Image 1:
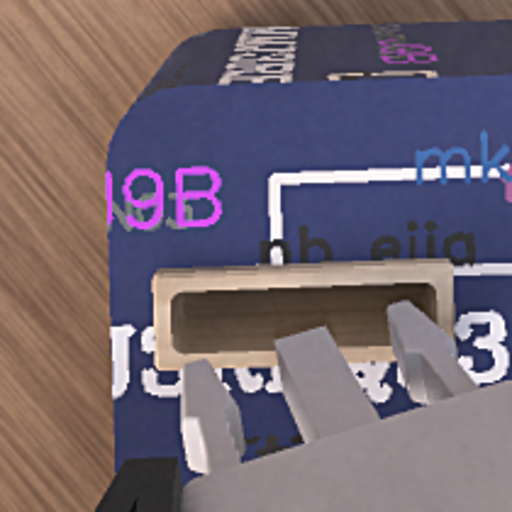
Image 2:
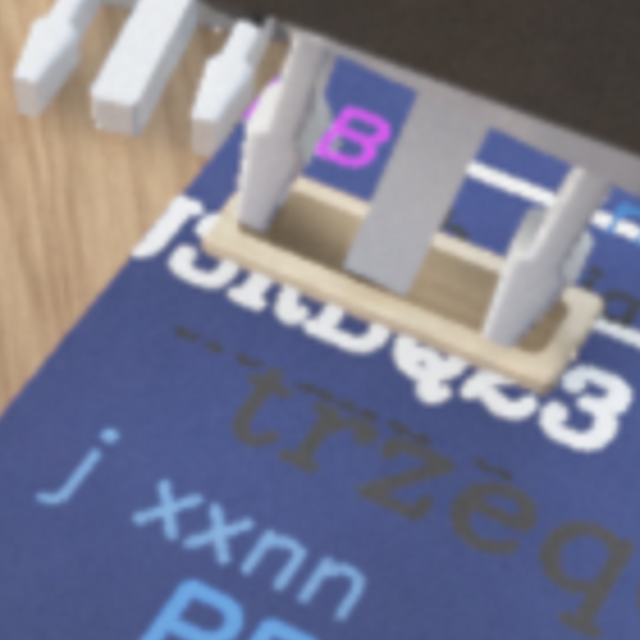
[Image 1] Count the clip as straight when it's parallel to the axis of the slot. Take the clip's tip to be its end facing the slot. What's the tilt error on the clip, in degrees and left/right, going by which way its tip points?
14° left
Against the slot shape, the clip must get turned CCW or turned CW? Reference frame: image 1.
CW
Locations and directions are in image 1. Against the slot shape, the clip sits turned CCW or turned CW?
CCW
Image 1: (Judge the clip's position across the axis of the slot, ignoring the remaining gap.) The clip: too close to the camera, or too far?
Too far
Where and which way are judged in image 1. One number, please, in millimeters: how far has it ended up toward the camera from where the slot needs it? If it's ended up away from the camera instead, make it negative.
-2.9 mm
